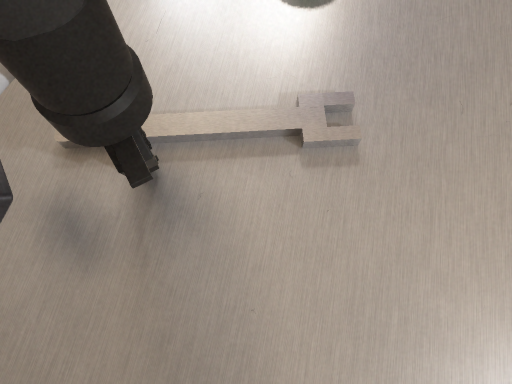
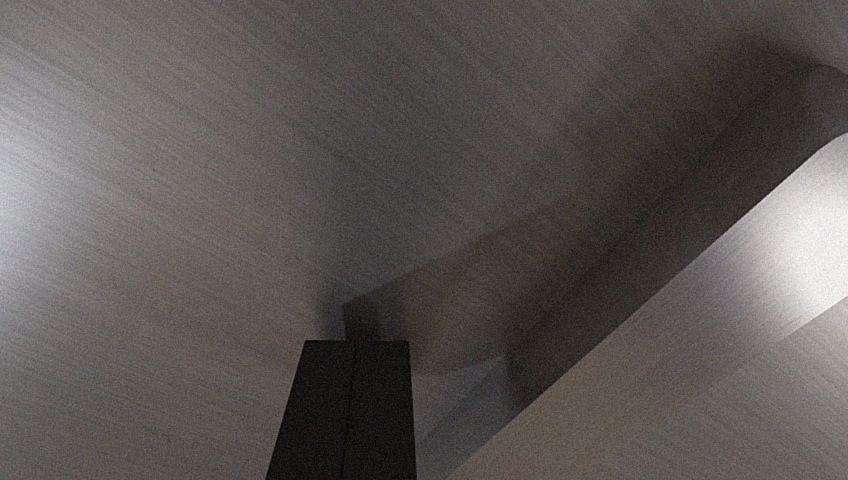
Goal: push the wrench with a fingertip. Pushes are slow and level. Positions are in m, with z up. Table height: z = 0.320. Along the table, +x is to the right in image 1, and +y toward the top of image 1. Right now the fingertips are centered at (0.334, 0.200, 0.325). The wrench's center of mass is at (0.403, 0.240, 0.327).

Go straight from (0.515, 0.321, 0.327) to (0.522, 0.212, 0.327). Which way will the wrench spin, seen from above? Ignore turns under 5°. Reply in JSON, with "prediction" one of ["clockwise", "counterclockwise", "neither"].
{"prediction": "clockwise"}
